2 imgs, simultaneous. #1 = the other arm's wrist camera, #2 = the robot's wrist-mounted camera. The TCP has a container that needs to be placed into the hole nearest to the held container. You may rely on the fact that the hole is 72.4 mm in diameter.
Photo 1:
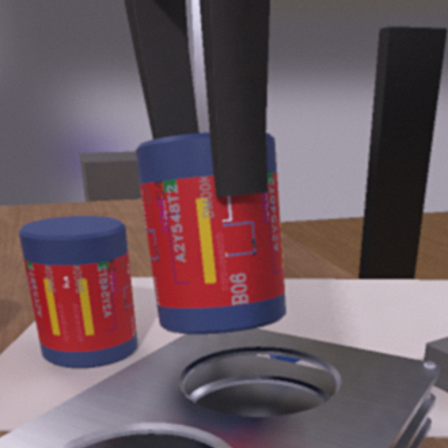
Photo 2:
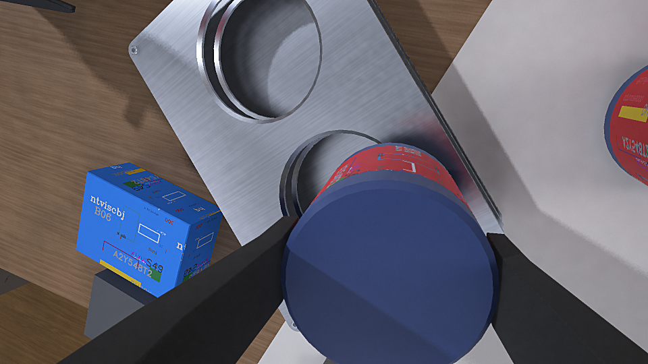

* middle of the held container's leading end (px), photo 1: (223, 321)
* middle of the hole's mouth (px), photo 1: (260, 377)
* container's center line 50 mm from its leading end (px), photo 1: (212, 214)
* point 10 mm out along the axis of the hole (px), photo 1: (260, 357)
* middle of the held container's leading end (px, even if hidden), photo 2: (390, 207)
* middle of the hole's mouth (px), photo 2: (343, 200)
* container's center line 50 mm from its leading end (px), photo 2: (387, 247)
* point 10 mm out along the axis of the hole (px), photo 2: (337, 205)
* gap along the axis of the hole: 19.2 mm
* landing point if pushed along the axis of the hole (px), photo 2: (398, 198)
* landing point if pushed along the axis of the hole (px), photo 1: (224, 357)

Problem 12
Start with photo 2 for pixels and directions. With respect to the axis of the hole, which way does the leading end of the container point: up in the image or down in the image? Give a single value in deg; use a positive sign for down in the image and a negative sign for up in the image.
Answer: 0

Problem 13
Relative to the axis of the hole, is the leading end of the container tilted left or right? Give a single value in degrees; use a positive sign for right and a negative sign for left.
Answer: -11

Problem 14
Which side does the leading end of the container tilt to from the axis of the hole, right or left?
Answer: left

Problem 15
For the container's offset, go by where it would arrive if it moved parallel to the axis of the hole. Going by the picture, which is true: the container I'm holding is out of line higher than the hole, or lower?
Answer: higher

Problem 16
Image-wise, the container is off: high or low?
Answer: High

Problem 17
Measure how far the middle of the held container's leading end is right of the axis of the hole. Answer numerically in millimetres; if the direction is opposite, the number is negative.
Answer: 29.5

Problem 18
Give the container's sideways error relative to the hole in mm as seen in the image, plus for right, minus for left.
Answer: +29.5 mm

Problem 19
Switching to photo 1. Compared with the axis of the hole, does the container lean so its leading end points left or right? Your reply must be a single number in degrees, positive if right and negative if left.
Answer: 4

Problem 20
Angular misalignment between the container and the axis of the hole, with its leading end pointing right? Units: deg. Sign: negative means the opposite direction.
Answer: 4

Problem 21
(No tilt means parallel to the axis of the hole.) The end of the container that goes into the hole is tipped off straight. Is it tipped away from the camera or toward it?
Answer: toward

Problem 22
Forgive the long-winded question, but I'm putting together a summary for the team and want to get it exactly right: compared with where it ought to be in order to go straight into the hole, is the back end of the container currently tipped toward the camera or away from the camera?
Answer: Away
